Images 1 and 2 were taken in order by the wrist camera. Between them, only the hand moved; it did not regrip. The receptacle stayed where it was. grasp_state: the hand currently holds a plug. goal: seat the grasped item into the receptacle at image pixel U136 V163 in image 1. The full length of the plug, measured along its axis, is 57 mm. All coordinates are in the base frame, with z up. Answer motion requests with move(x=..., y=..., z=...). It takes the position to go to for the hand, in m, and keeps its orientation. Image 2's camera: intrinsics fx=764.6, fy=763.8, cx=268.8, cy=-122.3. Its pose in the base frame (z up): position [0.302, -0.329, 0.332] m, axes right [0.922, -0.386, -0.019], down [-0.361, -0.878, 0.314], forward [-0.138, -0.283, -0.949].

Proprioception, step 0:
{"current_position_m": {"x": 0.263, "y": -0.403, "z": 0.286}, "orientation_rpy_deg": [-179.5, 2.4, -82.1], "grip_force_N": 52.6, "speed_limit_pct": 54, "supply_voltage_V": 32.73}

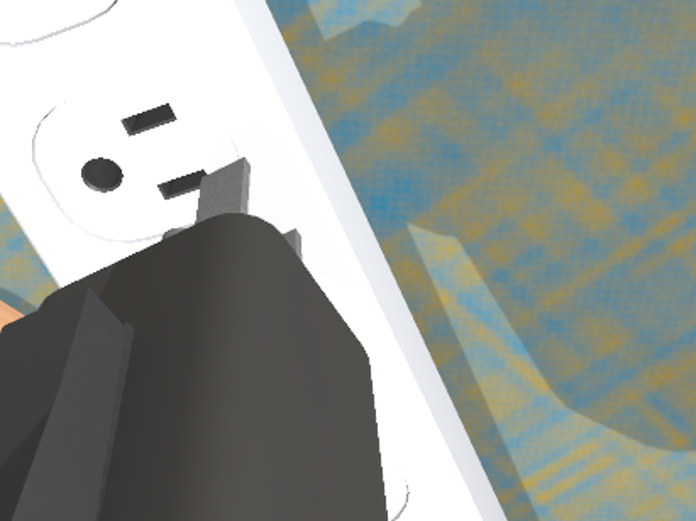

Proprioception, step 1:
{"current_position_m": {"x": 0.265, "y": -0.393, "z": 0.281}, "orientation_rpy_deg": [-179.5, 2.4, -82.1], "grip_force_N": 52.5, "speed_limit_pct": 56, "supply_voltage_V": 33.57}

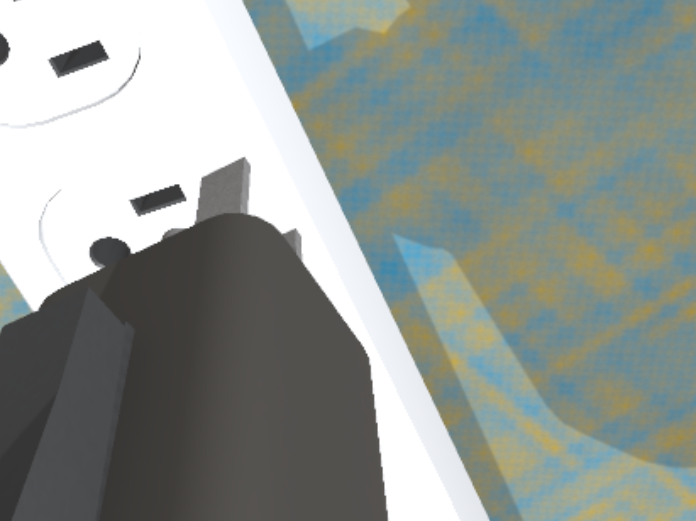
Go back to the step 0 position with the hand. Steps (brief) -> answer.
Now at {"x": 0.265, "y": -0.393, "z": 0.281}
Move by {"x": -0.002, "y": -0.010, "z": 0.005}
x: 0.265 - 0.002 = 0.263
y: -0.393 - 0.010 = -0.403
z: 0.281 + 0.005 = 0.286
So: move(x=0.263, y=-0.403, z=0.286)
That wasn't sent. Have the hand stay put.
move(x=0.265, y=-0.393, z=0.281)
